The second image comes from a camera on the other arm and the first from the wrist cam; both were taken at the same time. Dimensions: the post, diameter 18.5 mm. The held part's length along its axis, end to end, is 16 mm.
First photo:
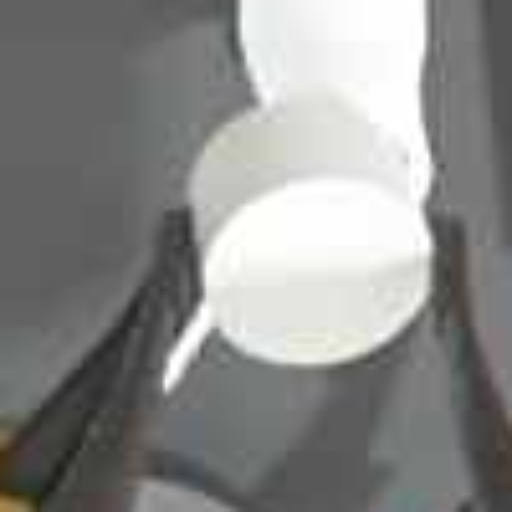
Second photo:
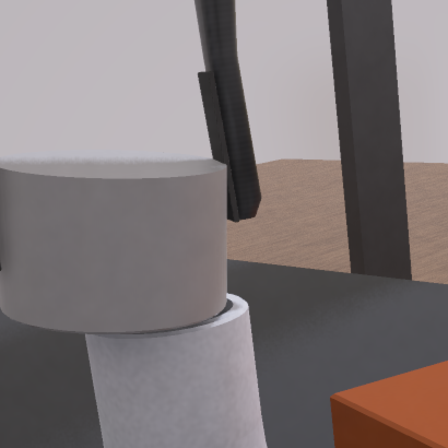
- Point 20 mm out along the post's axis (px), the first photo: (355, 284)
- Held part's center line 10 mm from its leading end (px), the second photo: (114, 216)
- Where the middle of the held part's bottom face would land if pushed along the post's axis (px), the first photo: (297, 176)
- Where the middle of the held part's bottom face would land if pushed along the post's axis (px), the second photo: (119, 320)

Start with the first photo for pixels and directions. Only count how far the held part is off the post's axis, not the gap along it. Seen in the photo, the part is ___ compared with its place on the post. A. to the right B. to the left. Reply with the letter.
B

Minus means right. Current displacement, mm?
5.4 mm
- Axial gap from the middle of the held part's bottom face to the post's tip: 1.8 mm
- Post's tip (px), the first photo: (345, 176)
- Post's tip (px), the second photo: (166, 311)
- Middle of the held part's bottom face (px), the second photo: (116, 304)

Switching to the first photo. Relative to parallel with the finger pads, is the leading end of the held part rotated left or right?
Left

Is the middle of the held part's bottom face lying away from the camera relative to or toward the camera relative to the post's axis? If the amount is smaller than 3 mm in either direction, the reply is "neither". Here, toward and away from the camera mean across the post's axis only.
neither

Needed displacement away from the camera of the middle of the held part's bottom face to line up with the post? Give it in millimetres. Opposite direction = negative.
0.4
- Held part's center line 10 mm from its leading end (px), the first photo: (311, 241)
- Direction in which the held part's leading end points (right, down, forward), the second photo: [-0.05, 0.96, 0.27]
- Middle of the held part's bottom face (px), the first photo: (298, 185)

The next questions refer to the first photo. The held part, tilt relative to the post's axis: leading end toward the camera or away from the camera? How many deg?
3° toward

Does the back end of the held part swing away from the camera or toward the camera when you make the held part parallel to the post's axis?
Toward

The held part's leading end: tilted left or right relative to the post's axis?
Left

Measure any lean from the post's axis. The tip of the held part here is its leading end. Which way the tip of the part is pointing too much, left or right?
It points too much to the left.
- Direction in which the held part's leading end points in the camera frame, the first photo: [-0.16, -0.51, 0.85]
